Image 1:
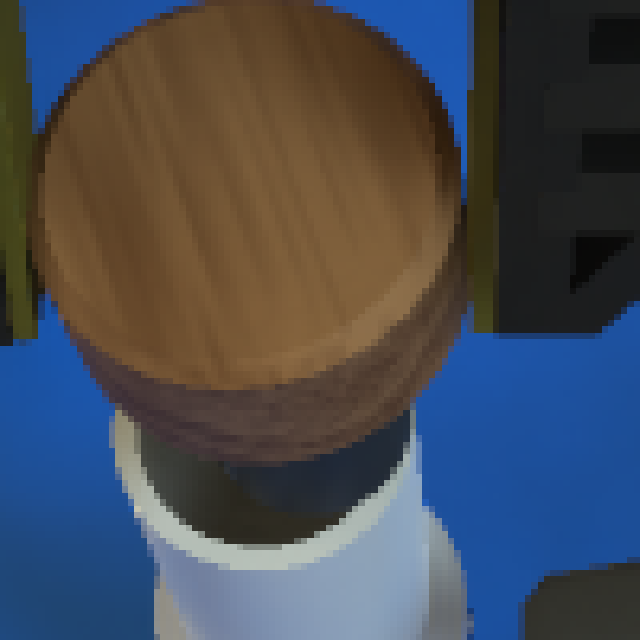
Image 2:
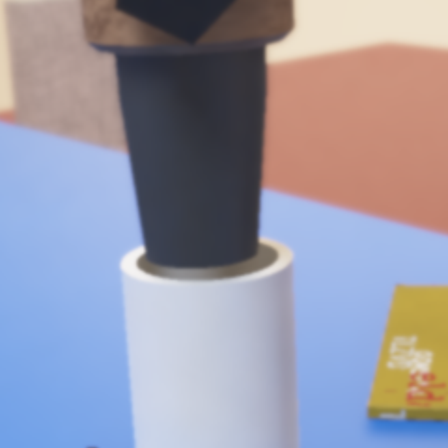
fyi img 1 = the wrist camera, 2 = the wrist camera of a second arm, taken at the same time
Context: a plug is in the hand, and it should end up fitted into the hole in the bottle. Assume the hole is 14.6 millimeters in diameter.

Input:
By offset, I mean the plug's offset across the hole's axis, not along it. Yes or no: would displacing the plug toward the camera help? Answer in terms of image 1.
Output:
No
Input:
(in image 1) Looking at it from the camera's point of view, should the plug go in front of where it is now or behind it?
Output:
behind
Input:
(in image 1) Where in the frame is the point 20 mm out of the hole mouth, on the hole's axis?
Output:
(228,289)
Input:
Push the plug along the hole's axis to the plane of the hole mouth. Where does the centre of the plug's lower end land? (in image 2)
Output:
(202,267)
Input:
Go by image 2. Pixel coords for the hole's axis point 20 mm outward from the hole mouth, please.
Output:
(196,60)
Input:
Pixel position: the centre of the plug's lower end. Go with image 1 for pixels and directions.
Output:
(313,422)
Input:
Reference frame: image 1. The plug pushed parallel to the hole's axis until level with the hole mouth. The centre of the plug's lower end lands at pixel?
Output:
(315,430)
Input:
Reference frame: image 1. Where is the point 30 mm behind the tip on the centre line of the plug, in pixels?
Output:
(245,200)
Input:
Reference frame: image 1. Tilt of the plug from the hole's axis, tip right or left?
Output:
right
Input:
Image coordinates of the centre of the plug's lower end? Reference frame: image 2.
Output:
(202,253)
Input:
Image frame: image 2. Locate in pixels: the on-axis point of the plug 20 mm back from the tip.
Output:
(190,49)
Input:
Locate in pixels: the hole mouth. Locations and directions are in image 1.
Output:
(263,425)
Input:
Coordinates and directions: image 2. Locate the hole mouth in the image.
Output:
(207,258)
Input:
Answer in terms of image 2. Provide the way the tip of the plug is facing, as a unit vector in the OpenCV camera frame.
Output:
[0.05, 0.96, 0.28]
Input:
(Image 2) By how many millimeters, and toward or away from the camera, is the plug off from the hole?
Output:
2.9 mm toward the camera.
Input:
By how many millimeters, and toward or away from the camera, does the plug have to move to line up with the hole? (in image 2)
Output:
2.9 mm away from the camera.
